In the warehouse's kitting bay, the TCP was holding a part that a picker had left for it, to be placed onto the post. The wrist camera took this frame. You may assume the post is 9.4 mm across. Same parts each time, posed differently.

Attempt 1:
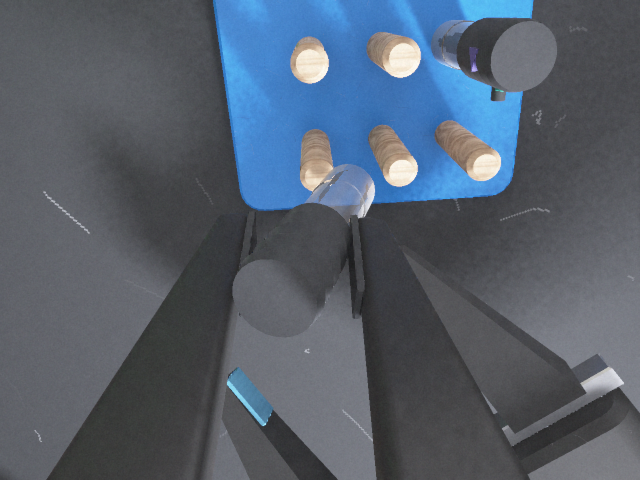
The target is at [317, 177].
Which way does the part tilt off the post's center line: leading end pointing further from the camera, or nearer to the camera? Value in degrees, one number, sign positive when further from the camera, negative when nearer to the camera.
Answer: 3

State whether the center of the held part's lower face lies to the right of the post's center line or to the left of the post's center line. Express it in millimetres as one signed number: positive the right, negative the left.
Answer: 7.8

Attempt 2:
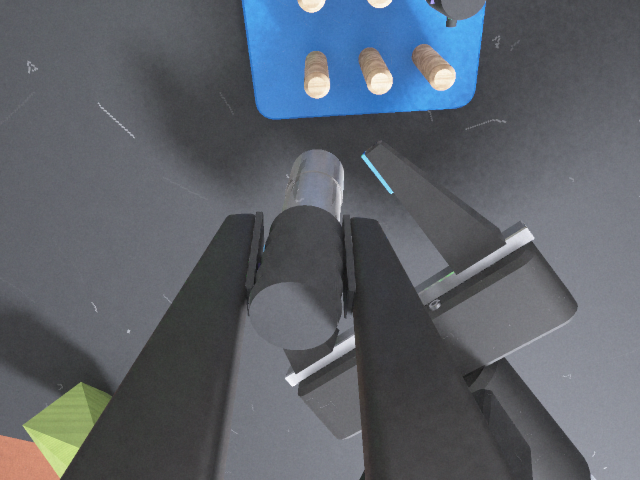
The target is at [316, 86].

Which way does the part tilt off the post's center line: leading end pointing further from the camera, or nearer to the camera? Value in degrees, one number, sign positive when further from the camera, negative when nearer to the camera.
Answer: 1

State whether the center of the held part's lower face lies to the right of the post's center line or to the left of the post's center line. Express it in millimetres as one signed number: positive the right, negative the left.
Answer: -0.5
